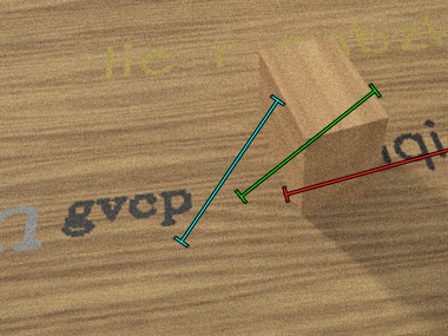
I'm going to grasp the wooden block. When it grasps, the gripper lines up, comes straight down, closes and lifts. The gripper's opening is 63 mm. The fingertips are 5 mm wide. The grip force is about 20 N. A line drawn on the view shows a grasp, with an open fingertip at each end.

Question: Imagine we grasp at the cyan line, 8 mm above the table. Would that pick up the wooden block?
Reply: No
